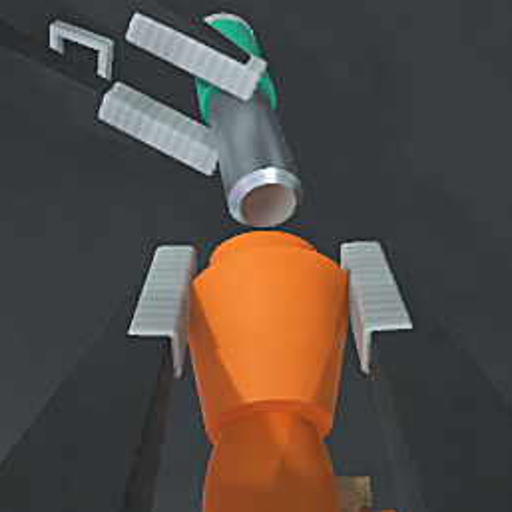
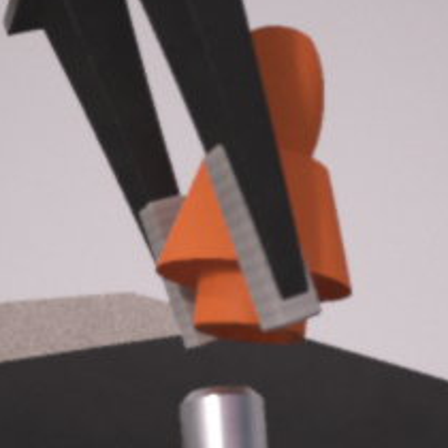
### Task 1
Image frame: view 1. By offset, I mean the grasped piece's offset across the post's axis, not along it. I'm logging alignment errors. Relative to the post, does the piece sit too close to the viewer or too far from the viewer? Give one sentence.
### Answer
It sits too far from the viewer.
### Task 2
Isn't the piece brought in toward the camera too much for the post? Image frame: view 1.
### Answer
No
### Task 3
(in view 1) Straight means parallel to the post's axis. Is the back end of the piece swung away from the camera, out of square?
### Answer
Yes
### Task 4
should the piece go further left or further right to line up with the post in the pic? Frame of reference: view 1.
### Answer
further right
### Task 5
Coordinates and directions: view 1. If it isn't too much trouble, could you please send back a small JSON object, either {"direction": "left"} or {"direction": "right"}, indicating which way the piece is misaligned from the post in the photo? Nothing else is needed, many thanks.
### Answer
{"direction": "left"}
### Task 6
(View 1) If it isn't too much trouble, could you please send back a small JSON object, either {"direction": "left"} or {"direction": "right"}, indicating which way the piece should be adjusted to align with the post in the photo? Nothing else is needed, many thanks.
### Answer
{"direction": "right"}
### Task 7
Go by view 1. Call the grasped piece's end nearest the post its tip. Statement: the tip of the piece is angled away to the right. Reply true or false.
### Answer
true
